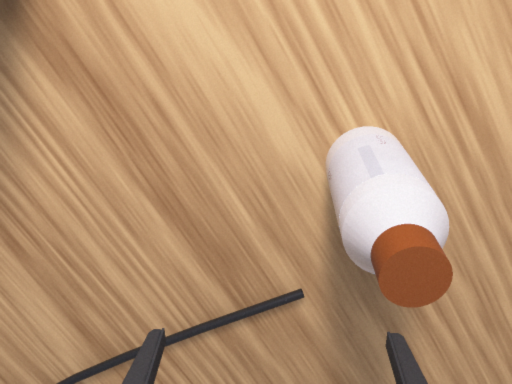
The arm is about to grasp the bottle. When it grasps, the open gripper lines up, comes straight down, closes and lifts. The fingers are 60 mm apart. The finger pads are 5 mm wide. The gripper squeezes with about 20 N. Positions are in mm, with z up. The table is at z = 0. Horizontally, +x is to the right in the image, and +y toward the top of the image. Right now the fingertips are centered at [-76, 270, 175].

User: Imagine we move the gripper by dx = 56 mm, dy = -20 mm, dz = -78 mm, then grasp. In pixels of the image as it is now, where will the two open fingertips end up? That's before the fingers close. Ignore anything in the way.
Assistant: [334, 252] and [476, 253]

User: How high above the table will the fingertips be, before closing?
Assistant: 97 mm

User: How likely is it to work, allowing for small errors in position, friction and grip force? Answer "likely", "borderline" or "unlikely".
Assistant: likely
